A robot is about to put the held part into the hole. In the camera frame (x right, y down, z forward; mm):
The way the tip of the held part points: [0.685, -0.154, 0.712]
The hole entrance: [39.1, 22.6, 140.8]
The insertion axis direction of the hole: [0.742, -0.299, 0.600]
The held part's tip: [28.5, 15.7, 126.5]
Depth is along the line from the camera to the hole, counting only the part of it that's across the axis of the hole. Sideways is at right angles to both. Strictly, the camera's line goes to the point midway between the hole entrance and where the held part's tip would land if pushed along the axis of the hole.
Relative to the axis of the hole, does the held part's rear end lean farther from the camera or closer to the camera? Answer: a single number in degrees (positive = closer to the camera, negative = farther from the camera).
10.5

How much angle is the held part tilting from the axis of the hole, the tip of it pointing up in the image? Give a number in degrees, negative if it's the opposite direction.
-3.4

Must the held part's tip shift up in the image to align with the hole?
no

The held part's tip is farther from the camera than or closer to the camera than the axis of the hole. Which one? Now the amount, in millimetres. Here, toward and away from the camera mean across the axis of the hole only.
closer, 10.0 mm
